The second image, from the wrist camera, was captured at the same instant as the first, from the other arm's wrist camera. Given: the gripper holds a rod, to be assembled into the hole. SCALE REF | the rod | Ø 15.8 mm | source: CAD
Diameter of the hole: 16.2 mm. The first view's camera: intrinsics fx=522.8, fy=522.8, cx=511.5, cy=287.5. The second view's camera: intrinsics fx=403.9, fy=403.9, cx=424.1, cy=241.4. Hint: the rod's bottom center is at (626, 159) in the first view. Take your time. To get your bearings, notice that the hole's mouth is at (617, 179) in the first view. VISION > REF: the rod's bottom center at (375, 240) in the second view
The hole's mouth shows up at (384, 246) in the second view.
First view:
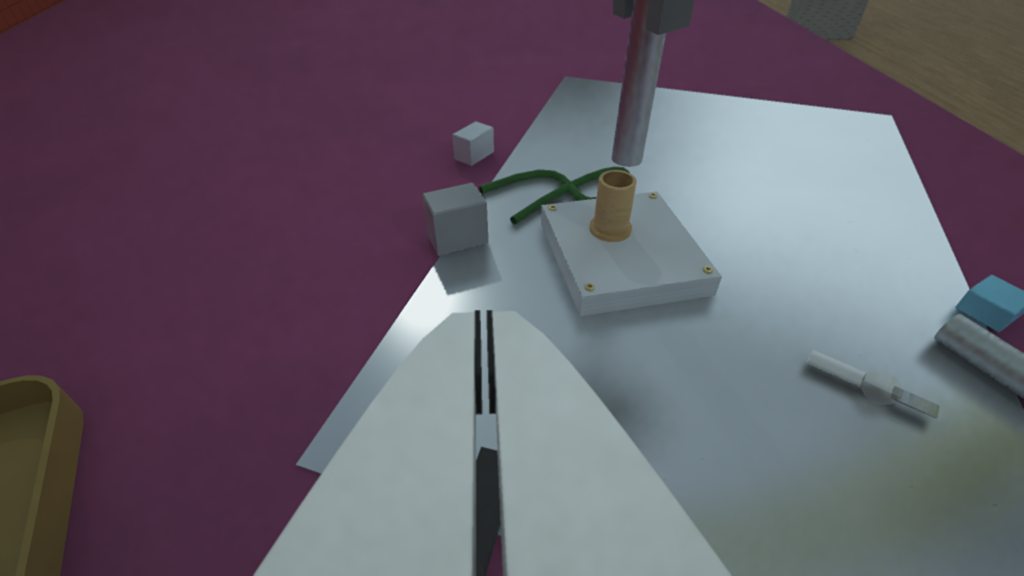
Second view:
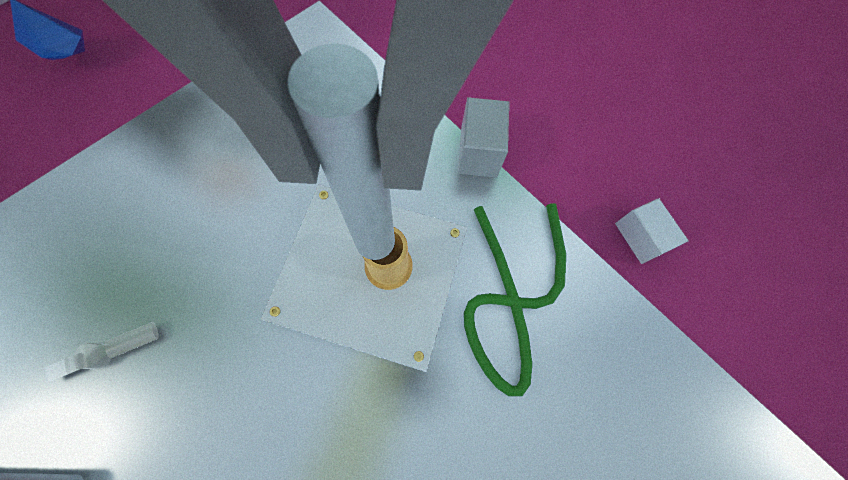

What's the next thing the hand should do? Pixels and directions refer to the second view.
Shift the rod 3.1 mm to the right and 0.8 mm away from the viewer. Then slide it straight in.
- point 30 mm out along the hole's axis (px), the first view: (625, 126)
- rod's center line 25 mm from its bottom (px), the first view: (634, 112)
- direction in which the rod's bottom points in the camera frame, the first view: [0.00, 0.75, 0.66]
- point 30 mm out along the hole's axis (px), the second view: (378, 221)
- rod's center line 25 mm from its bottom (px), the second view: (369, 218)
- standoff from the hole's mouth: 12.7 mm
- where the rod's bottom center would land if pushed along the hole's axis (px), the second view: (377, 250)
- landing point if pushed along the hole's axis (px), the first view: (623, 180)
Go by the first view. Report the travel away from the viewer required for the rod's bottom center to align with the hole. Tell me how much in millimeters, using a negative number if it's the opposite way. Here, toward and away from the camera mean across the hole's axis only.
+1.0
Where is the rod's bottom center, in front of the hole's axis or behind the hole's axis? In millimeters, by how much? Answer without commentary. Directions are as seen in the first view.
in front, 1.0 mm
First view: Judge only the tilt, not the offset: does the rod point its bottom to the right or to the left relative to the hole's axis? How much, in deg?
0°
